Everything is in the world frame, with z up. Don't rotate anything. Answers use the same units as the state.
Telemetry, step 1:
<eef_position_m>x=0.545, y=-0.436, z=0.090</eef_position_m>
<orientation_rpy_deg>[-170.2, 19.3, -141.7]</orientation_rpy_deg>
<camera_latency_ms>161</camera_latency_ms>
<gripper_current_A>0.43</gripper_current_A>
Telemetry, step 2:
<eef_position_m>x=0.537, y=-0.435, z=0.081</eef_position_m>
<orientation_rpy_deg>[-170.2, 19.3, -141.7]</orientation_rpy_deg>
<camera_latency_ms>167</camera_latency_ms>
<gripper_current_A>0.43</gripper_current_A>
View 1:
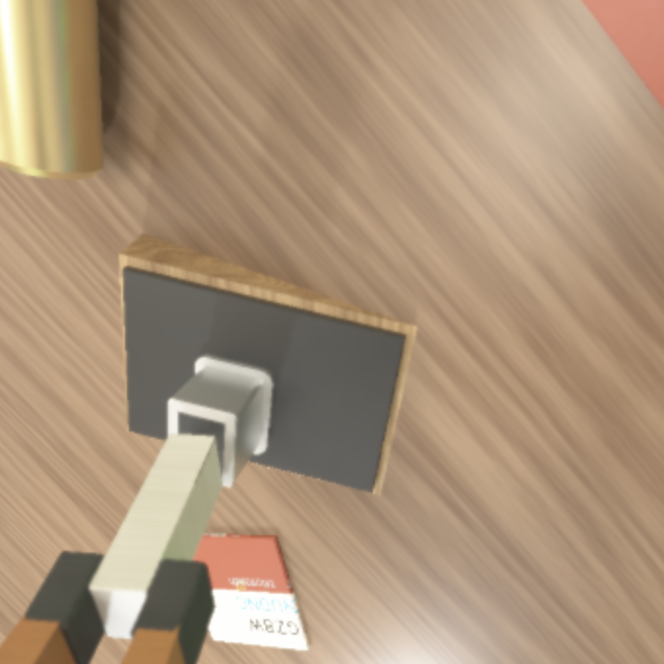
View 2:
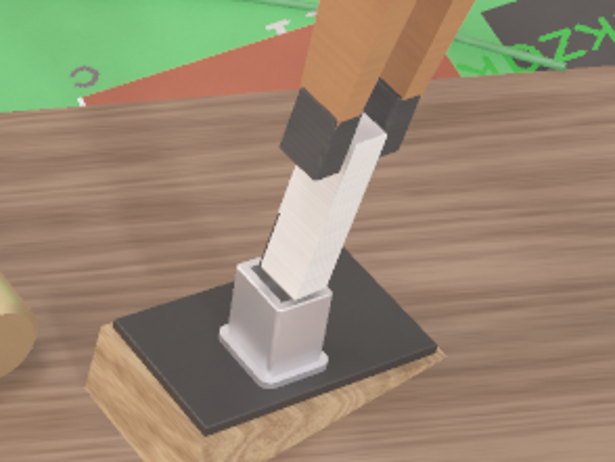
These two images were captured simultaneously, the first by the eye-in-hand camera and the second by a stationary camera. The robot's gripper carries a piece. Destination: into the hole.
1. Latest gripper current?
0.43 A
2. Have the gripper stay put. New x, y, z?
x=0.537, y=-0.435, z=0.081
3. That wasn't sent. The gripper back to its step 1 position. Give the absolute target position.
x=0.545, y=-0.436, z=0.090
